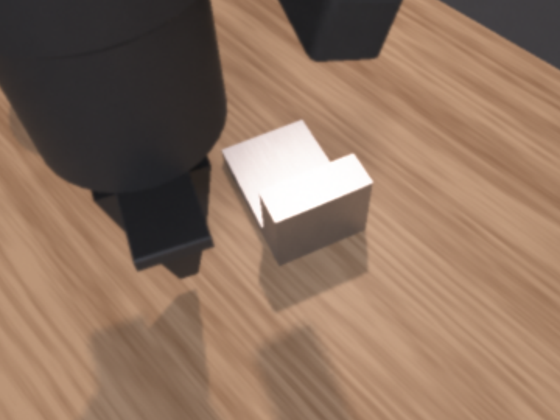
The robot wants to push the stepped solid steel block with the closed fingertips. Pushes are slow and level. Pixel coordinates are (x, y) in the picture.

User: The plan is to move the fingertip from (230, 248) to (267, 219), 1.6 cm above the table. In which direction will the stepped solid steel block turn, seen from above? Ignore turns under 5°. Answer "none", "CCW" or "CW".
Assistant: none
